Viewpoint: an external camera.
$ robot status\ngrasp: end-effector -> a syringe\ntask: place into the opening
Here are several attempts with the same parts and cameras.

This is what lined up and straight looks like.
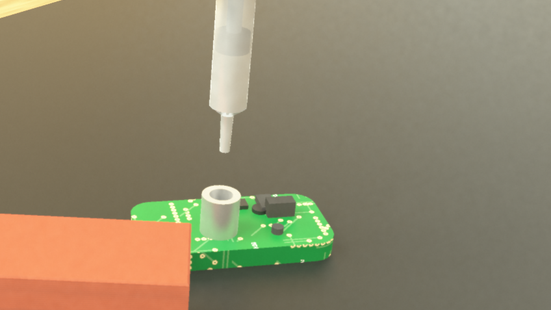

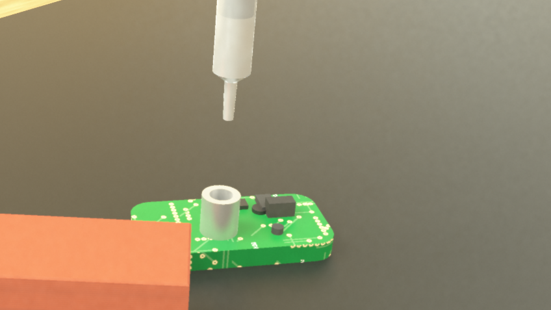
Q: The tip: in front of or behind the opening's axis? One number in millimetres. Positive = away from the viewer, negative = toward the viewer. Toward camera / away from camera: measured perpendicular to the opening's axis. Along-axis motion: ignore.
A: -1.5
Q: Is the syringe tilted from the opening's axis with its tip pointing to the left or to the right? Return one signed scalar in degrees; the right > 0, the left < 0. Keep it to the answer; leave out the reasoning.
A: 0
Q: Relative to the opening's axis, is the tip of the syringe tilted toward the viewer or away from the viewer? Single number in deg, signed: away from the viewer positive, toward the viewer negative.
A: 0
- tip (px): (228, 118)
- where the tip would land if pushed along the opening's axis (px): (222, 196)

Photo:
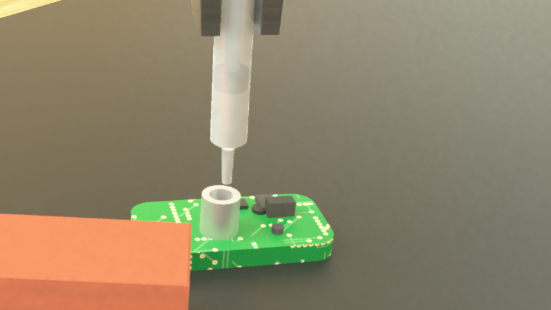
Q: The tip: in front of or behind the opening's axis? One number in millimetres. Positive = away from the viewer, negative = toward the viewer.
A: 0.6
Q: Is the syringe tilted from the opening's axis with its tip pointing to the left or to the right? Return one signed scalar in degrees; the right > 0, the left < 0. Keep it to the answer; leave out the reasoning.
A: 2
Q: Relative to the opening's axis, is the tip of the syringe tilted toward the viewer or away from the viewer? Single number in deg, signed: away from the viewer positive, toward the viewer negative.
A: 2
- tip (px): (226, 182)
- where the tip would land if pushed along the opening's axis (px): (225, 194)

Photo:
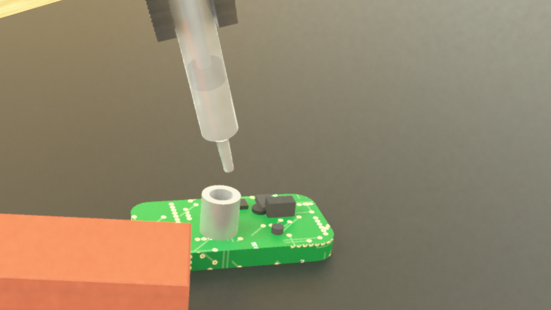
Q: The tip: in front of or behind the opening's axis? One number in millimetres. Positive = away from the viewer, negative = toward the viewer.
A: 0.5
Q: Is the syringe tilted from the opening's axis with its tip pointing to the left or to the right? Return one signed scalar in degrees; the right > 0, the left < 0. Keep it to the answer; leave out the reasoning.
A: 14
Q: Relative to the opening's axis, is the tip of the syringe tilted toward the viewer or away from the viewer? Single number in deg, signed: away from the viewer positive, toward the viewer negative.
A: 11
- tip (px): (229, 169)
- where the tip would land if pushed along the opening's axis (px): (227, 194)

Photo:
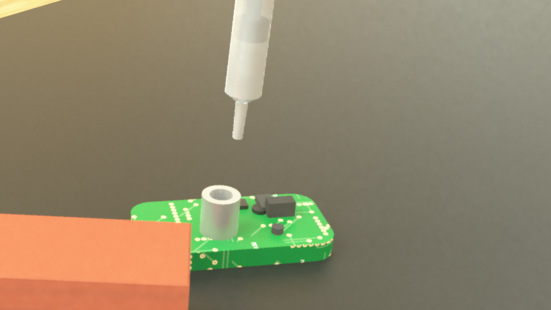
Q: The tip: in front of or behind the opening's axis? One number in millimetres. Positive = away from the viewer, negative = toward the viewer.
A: 6.0
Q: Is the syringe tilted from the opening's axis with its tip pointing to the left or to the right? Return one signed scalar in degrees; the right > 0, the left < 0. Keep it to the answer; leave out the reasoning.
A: -2
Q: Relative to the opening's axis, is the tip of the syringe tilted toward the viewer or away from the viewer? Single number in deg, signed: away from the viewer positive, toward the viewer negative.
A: -1
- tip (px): (237, 137)
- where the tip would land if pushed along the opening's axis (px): (233, 186)

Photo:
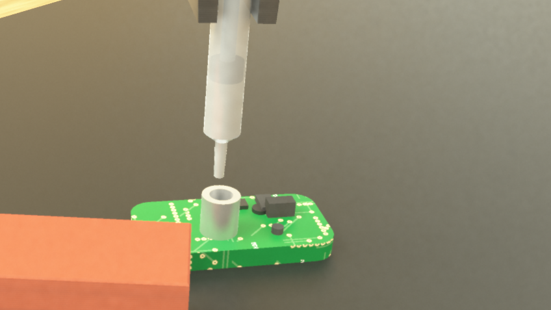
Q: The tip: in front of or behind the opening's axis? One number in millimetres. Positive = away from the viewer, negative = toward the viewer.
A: -1.2
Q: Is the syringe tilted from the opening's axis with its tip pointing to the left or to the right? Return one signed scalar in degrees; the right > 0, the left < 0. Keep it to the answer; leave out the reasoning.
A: 0
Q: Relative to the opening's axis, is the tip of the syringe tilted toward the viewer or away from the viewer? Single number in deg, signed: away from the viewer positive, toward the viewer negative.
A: 0
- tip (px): (218, 175)
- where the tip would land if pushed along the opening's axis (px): (217, 196)

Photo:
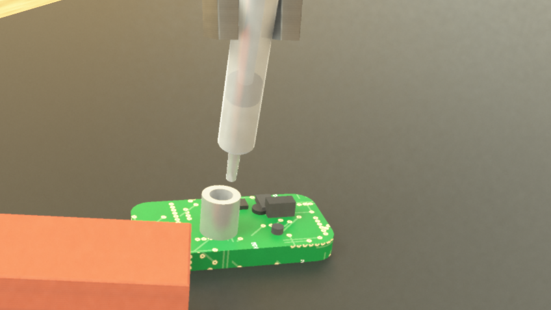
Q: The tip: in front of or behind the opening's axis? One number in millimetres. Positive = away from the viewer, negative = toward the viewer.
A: 0.9
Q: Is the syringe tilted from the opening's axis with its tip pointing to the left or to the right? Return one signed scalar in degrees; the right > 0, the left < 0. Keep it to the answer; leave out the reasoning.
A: -3
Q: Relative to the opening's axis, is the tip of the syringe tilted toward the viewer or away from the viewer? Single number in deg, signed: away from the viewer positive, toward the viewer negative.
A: 15
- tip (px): (231, 178)
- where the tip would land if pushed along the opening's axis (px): (229, 194)

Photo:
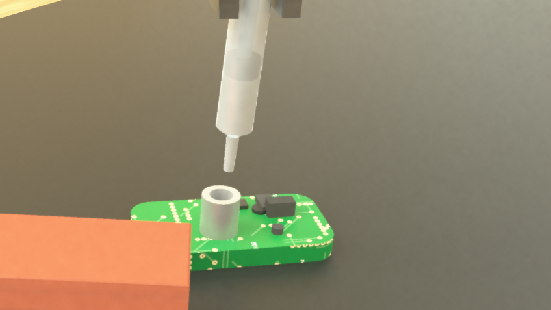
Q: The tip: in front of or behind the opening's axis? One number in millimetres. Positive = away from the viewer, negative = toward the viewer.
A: 0.2
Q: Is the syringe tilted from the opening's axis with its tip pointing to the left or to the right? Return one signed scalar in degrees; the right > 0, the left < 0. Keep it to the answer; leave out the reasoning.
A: -3
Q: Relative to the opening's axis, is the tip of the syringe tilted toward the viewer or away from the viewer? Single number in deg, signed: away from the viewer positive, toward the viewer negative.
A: 3
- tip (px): (228, 169)
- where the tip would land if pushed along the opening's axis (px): (226, 194)
